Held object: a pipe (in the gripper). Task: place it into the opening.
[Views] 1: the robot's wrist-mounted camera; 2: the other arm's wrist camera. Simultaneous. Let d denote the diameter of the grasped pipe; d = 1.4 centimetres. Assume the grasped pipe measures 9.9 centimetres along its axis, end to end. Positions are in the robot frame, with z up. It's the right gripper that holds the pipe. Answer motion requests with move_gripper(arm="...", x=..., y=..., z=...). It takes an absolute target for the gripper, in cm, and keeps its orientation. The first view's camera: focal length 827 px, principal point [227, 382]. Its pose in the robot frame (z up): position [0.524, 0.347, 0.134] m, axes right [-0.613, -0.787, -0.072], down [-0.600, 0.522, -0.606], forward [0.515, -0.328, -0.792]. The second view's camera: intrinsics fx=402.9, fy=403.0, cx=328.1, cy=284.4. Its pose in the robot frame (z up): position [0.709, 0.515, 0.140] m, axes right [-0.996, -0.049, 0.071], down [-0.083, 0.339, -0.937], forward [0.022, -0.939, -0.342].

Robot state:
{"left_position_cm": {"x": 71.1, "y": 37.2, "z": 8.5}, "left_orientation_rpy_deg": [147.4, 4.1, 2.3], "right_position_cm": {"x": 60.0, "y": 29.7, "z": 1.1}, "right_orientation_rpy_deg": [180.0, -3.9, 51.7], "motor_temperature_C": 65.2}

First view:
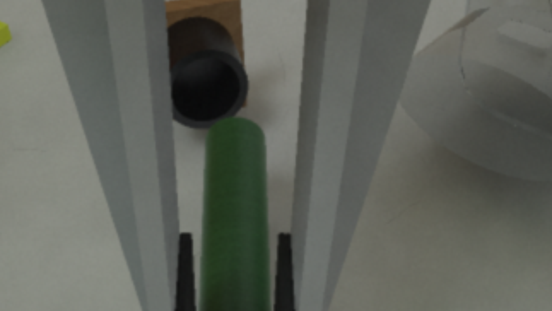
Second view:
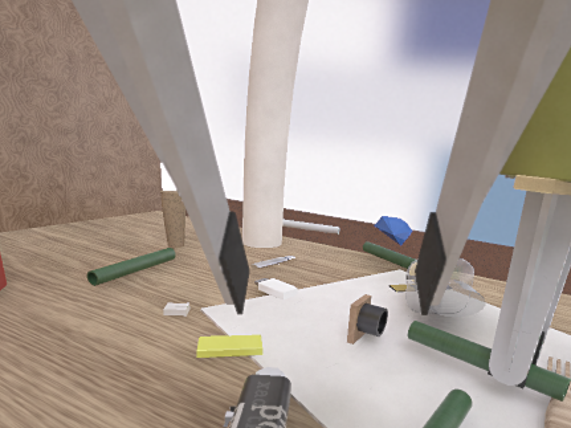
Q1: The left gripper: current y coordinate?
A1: 37.2 cm
